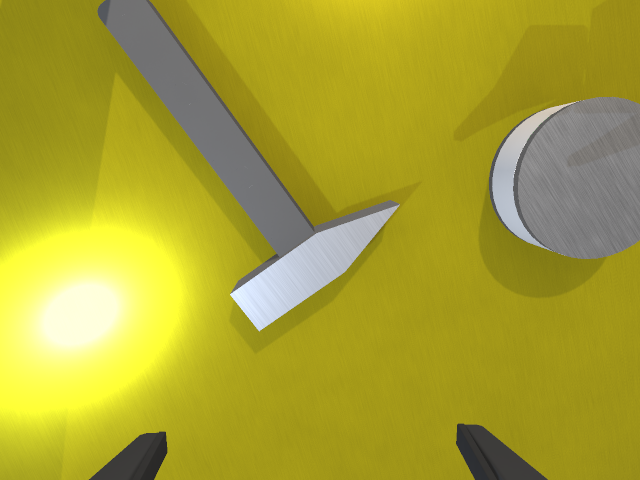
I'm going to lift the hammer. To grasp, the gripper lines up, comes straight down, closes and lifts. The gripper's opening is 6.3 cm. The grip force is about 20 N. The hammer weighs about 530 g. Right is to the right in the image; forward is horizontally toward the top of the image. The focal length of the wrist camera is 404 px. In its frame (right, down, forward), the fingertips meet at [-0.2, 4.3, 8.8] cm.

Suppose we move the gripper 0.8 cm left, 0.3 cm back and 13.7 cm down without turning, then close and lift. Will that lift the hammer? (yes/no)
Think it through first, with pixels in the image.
Open fingertips: [238, 279] and [352, 277]
Their height above the table: 3.1 cm
Way in: clear.
Between the pads: nothing. They close 0.4 cm short of it.
Answer: no
